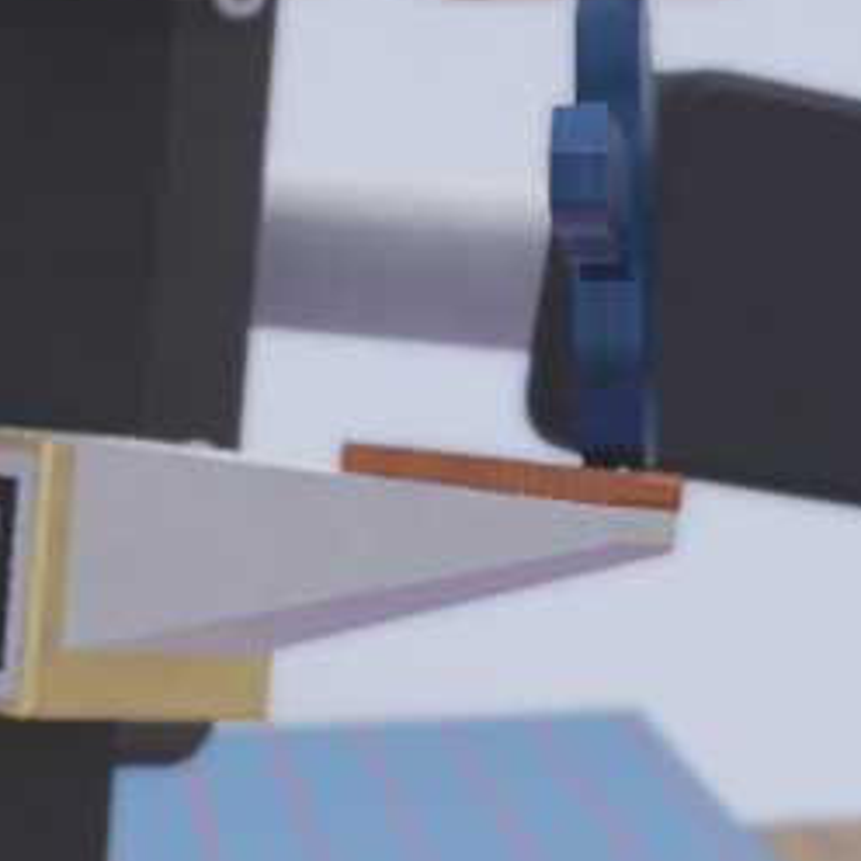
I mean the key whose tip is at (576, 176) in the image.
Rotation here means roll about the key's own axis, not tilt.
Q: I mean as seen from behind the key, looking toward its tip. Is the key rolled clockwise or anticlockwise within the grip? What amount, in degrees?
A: 6° clockwise
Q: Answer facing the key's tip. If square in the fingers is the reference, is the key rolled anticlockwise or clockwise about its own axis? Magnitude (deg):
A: 6° anticlockwise
